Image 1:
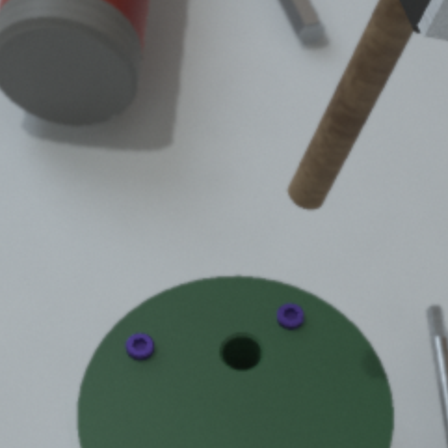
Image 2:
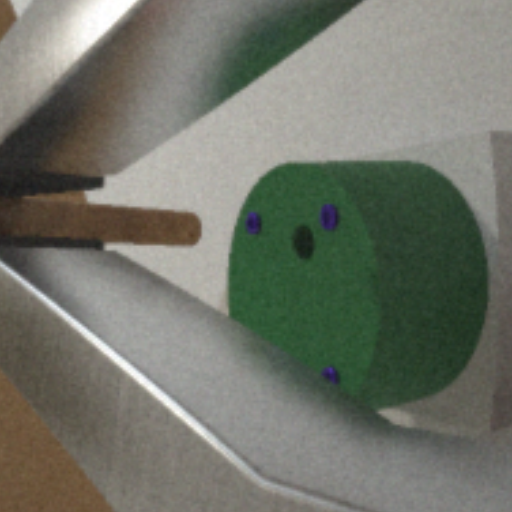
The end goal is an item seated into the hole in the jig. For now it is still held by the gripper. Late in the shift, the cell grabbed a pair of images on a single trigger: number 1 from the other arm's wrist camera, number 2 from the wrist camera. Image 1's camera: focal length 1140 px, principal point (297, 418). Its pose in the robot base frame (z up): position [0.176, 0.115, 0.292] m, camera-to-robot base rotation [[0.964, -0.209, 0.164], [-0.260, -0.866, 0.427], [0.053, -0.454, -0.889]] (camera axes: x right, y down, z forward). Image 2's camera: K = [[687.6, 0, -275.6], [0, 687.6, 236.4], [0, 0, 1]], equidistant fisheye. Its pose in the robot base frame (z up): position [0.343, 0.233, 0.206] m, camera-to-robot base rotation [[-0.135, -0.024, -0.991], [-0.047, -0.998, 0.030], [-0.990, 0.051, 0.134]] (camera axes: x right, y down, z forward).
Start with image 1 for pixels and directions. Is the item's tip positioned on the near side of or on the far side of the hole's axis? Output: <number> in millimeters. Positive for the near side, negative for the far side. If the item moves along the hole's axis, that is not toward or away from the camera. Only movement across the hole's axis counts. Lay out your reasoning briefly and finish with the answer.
Image 1: tip at (303, 199), hole at (242, 351)
Image 2: tip at (192, 229), hole at (302, 243)
Let g be the gap along the axis, d the offset away from image 1's camera, and s the offset to the right in image 1
s ≈ 10.0 mm
In image 1 it looks 27.1 mm out along the axis: 0.51 g + 0.86 d - 0.04 s = 27.1
In image 2 it looks 23.1 mm out along the axis: 0.76 g - 0.21 d - 0.61 s = 23.1
Solving: g = 40.6 mm, d = 7.9 mm
Answer: -7.9
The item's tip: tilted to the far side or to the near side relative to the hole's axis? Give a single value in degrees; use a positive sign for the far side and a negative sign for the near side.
-10
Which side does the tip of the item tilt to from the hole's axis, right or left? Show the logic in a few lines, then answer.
Tip at (303, 199)
30 mm back along its center line: (371, 64)
If it were straight, that would be at (314, 76)
The difference has a component of 57.3 px right
At about 6.42 px/mm, that's 57.3 / 6.42 = 8.9 mm
Its back end leans asin(8.9 / 30) = 17° that way, so its tip points left
Answer: Left
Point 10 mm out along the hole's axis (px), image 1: (242, 326)
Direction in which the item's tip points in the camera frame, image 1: [-0.35, 0.56, 0.75]
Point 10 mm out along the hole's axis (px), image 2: (272, 245)
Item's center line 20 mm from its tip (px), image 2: (126, 225)
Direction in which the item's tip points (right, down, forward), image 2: [0.98, 0.03, 0.20]
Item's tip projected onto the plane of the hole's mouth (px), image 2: (332, 220)
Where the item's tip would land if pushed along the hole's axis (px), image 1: (292, 321)
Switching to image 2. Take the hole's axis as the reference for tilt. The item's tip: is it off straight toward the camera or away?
Away, by 20°.
